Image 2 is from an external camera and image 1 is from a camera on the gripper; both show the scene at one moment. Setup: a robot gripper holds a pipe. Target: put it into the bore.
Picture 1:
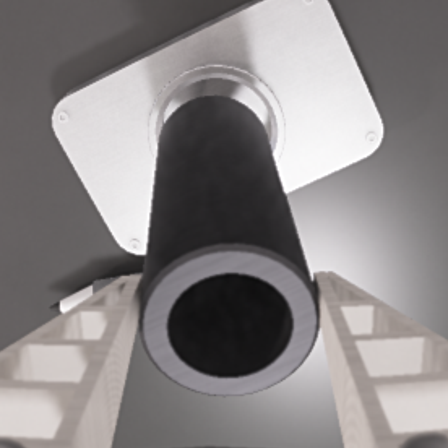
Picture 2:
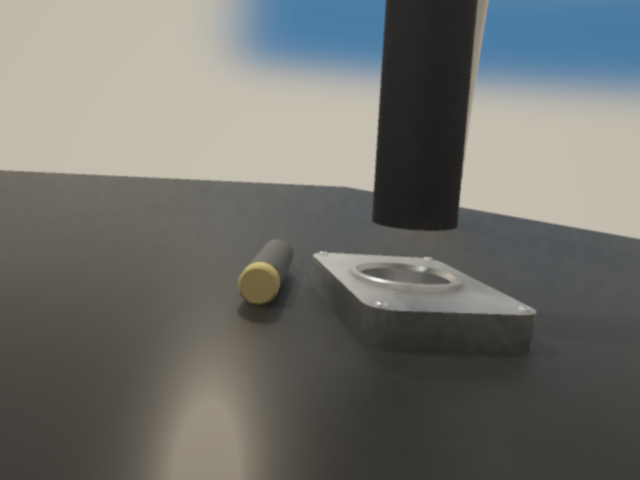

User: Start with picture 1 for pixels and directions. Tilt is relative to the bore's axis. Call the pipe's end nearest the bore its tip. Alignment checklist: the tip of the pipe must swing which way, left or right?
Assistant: right
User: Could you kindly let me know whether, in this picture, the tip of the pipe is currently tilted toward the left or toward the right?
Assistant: The tip is tilted toward the left.
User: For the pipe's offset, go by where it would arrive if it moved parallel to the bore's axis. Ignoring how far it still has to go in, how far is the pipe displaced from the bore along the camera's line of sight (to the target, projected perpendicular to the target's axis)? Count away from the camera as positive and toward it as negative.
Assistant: -1 mm
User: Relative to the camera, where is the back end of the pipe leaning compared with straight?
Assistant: Away from the camera
